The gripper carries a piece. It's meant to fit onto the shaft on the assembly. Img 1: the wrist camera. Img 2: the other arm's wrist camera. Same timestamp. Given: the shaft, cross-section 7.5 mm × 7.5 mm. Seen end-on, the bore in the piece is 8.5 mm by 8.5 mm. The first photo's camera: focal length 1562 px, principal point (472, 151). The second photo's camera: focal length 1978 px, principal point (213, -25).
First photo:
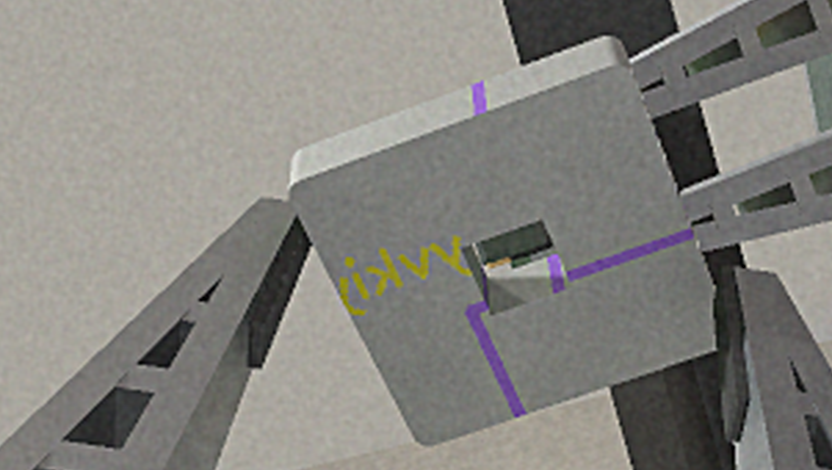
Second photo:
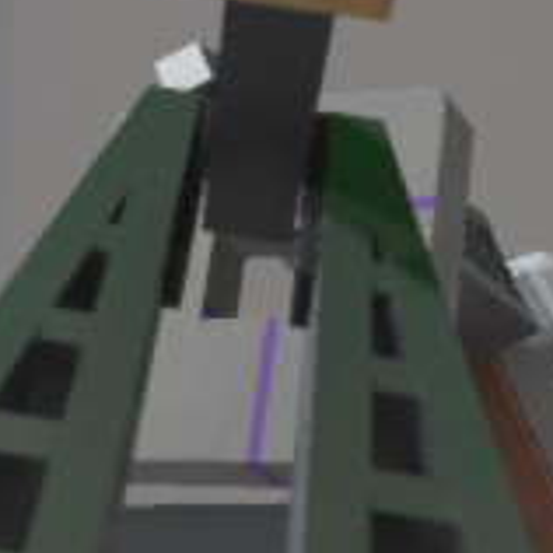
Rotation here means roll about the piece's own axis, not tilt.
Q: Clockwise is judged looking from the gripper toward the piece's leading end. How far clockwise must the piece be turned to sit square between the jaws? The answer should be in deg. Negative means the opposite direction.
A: 28

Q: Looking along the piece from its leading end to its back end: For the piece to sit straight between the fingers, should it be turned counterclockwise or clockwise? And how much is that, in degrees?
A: 28° counterclockwise
